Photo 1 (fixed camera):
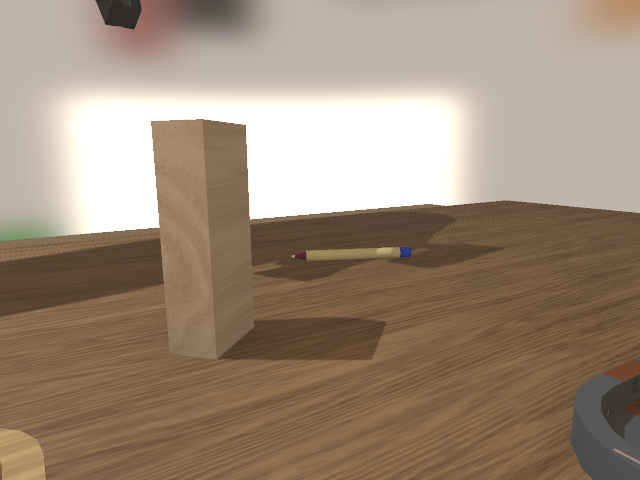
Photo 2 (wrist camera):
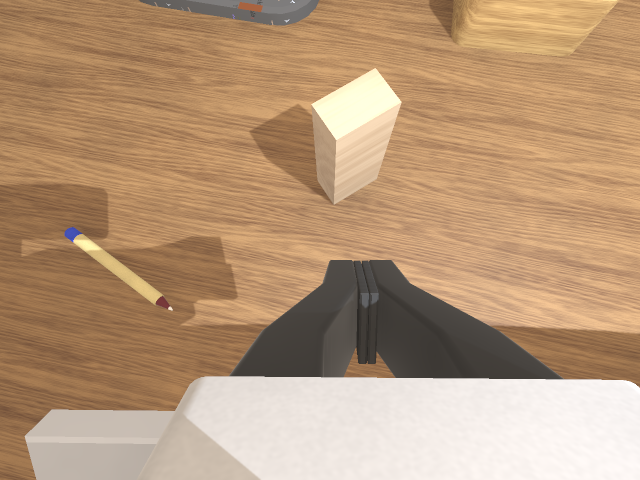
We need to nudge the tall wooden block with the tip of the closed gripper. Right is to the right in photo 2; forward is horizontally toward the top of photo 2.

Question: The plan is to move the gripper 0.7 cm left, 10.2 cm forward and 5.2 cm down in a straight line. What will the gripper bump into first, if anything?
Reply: Nothing
